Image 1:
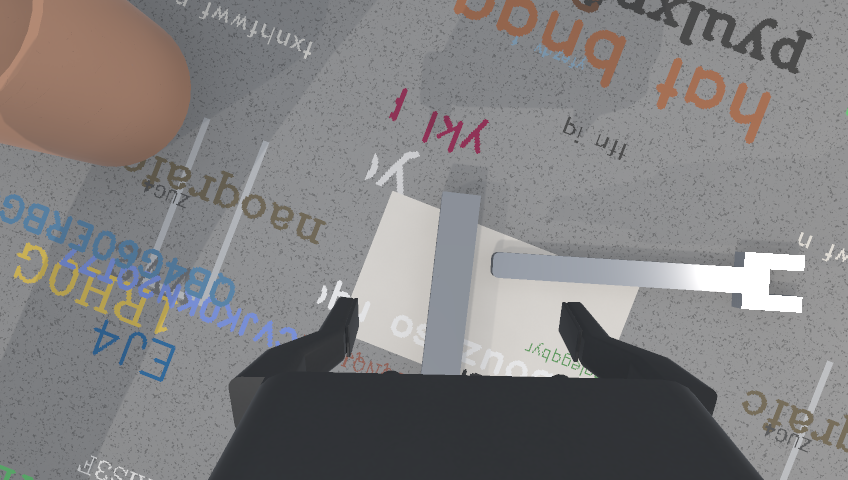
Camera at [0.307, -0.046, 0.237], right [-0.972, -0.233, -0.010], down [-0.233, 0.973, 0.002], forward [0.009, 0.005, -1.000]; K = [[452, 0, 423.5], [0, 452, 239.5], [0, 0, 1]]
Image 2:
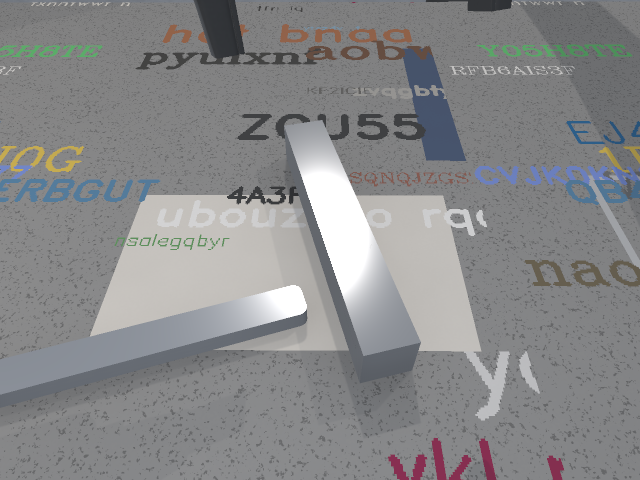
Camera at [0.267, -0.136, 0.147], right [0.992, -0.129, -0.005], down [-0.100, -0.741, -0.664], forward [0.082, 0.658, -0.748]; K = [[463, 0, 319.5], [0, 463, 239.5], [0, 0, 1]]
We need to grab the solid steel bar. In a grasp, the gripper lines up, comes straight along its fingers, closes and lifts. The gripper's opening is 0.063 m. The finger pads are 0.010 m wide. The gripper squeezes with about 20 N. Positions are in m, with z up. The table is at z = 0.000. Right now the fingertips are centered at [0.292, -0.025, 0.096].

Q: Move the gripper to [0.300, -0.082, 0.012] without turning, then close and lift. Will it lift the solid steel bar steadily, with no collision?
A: No.

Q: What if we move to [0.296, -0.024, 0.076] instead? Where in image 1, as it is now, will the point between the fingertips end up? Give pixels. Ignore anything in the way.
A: [445, 306]

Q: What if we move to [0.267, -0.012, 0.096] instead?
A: [528, 375]
